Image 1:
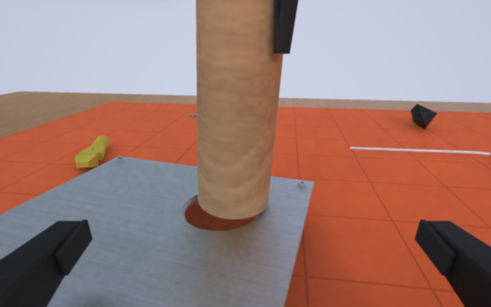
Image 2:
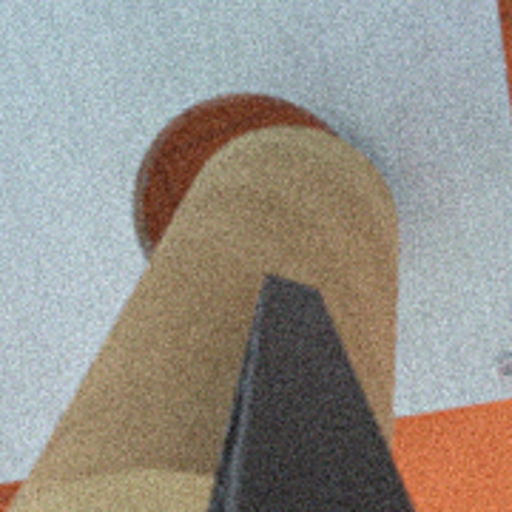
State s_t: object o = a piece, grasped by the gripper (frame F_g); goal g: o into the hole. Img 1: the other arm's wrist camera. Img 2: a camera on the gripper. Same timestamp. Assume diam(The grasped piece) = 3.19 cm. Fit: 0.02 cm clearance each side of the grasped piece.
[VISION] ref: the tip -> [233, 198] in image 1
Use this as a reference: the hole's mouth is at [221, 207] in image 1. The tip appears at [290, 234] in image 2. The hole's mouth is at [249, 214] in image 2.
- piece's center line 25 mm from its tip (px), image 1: [235, 147]
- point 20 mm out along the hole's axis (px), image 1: [220, 166]
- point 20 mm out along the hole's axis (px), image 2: [234, 251]
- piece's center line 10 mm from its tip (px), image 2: [284, 258]
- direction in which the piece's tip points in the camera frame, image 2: [0.08, -0.49, 0.87]
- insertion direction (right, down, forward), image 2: [0.05, -0.42, 0.91]
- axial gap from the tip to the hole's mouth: 2 mm
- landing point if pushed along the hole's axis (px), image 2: [291, 230]
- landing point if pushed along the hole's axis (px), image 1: [233, 202]
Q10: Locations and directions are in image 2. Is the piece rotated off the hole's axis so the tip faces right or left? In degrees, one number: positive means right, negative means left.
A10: 0.3
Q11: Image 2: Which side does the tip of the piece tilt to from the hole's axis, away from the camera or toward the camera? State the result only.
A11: toward
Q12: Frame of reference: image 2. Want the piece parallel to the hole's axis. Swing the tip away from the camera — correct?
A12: yes
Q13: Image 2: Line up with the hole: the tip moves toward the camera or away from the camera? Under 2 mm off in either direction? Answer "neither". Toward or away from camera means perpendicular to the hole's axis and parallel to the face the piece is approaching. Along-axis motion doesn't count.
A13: neither
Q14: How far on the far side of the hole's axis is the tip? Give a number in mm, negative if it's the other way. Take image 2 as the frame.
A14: 0
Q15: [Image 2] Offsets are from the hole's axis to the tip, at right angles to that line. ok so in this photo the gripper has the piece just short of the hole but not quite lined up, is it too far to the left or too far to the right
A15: too far to the right
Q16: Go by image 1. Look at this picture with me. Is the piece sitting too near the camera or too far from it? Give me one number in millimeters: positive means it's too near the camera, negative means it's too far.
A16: -4 mm
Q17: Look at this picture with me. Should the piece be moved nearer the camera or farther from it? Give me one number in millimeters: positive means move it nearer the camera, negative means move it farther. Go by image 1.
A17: +4 mm
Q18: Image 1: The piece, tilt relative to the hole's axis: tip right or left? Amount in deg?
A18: 2.9° left
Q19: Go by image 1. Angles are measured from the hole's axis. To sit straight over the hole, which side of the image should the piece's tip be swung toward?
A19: Right
